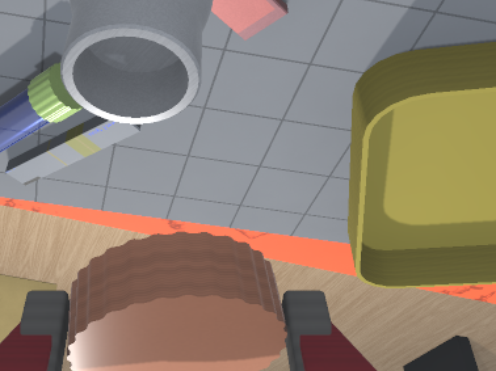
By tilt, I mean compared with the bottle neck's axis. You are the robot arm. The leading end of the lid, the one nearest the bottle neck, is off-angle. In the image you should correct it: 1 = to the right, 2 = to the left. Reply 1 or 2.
1
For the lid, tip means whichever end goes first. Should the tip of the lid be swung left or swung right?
It should be swung right.
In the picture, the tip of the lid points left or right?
left
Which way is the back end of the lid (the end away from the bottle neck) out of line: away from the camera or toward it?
Toward it
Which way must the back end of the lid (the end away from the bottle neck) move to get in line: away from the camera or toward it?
Away from the camera
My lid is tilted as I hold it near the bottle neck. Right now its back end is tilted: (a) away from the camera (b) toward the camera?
b
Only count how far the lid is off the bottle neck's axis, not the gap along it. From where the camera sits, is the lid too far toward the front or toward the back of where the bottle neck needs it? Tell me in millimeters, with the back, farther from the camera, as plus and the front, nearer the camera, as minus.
+14 mm
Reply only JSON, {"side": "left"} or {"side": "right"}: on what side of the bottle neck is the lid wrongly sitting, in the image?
{"side": "right"}
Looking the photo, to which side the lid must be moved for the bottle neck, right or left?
Left
